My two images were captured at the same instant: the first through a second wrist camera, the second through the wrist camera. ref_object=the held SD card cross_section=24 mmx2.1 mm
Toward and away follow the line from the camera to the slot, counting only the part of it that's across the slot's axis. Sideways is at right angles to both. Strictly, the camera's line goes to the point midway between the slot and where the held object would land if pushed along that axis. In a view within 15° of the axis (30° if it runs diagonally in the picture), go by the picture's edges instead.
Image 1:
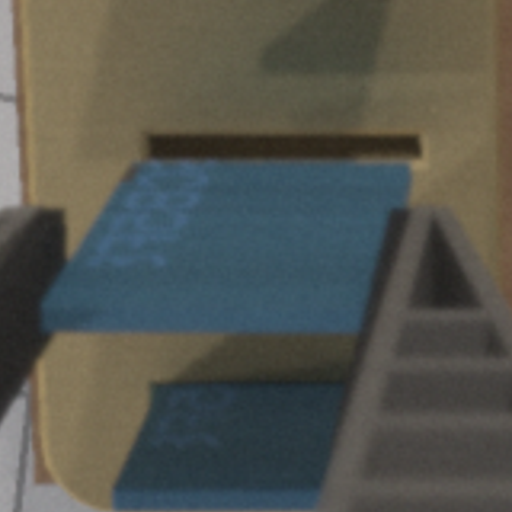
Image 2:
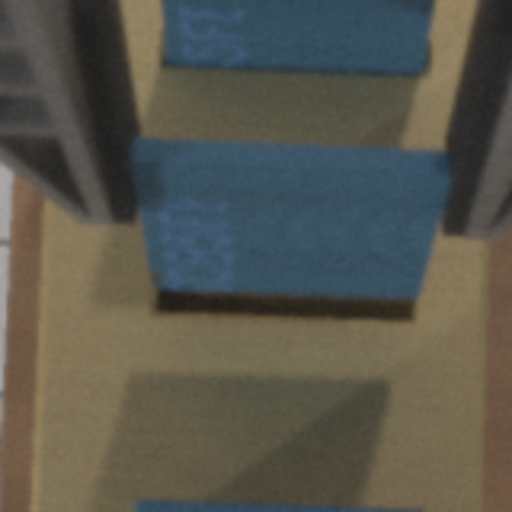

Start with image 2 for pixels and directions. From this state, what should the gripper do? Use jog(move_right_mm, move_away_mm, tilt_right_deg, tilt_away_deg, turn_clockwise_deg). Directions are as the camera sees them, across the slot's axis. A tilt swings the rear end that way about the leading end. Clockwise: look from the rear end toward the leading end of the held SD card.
jog(0.1, 0.0, 0, 0, 0)
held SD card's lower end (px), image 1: (272, 172)
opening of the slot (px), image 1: (283, 149)
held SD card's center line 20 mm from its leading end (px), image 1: (236, 258)
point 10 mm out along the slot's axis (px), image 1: (267, 186)
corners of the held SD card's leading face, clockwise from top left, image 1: (132, 161), (412, 160), (412, 184), (133, 184)
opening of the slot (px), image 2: (286, 302)
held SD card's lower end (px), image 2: (285, 282)
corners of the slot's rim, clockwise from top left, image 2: (156, 284), (417, 293), (417, 320), (155, 310)
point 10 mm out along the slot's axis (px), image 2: (287, 269)
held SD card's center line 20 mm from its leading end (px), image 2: (289, 209)
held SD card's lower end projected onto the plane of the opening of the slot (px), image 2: (285, 302)
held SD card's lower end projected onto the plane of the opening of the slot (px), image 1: (282, 149)
